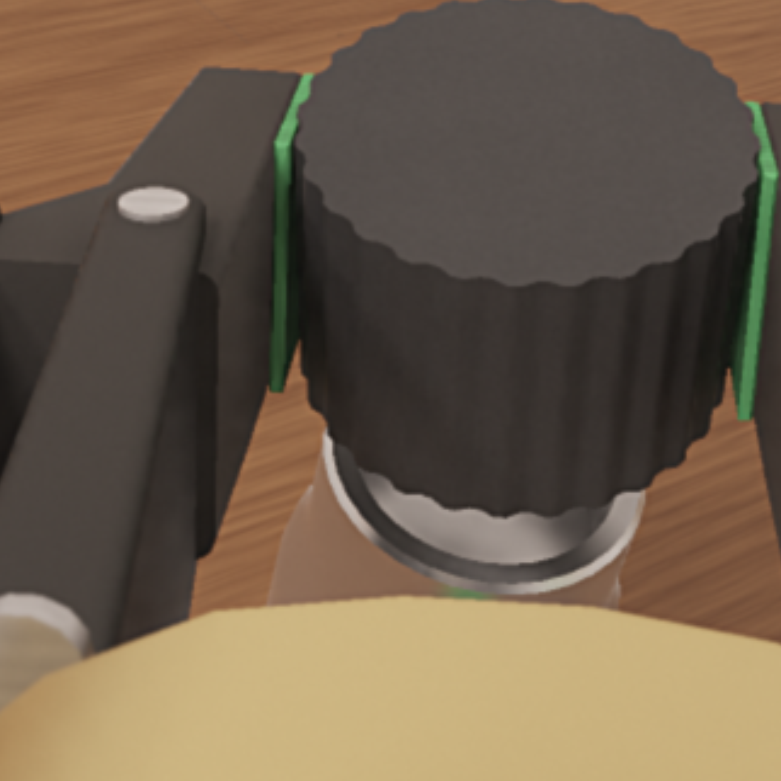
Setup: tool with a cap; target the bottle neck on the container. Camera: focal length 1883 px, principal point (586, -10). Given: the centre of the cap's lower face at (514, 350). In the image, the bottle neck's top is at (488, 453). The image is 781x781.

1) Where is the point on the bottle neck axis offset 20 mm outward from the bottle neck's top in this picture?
(535, 298)
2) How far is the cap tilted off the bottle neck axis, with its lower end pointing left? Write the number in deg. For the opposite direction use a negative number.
-9
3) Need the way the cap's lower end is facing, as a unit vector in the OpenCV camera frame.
[-0.07, 0.83, 0.56]
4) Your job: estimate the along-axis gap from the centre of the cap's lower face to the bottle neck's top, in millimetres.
15.0 mm
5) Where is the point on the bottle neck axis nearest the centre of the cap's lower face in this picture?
(522, 338)
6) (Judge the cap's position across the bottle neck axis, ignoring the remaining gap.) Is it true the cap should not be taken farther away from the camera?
No
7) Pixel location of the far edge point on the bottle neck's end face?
(520, 347)
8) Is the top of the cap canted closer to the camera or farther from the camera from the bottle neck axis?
closer
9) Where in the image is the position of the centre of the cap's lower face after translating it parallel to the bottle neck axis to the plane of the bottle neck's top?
(480, 464)
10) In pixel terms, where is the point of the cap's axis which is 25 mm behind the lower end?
(529, 126)
